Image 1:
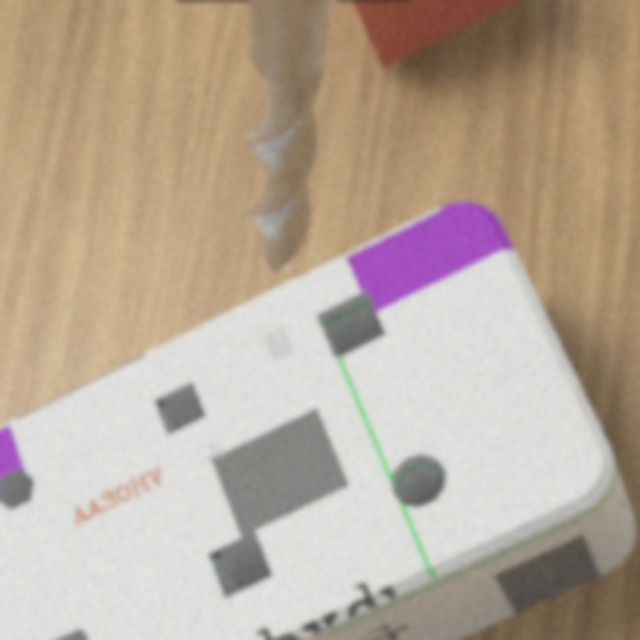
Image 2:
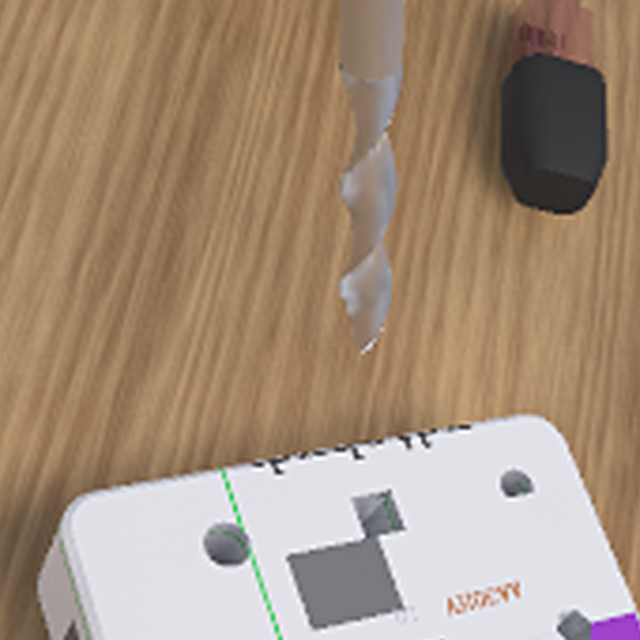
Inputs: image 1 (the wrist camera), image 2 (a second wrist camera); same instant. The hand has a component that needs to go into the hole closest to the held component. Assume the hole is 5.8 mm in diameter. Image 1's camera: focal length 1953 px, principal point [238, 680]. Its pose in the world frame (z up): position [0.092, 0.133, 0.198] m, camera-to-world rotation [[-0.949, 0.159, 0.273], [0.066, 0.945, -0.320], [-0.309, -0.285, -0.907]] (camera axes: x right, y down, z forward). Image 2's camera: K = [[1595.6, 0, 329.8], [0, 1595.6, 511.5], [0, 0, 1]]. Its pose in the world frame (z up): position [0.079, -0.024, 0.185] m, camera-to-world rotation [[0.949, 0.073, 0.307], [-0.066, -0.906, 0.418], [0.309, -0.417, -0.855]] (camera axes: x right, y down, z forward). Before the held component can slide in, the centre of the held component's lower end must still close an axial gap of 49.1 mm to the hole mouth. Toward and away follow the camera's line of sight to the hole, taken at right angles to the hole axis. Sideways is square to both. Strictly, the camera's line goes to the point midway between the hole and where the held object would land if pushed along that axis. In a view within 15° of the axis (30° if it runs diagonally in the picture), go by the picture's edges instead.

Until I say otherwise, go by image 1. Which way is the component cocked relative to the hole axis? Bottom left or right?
left

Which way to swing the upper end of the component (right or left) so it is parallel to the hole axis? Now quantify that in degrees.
12 degrees left

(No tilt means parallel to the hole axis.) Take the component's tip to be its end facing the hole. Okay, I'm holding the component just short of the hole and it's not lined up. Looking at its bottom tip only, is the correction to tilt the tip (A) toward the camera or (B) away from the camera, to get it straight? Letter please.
A

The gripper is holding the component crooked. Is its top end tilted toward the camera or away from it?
toward

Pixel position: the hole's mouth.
[418, 480]

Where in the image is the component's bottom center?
[277, 243]

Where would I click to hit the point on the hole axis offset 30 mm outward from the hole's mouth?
[340, 350]

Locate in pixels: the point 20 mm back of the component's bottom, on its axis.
[282, 129]

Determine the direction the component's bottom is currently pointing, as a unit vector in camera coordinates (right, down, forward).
[0.00, 0.17, 0.99]

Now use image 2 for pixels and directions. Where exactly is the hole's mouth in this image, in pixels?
[227, 544]

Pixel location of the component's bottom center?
[363, 330]

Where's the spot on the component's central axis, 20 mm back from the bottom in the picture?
[367, 169]

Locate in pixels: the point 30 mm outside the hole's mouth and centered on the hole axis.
[302, 426]

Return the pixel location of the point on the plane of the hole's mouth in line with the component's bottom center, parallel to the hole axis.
[227, 545]

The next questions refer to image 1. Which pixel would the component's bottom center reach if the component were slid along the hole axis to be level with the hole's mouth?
[418, 480]

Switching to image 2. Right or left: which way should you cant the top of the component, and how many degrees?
Right, 18 degrees
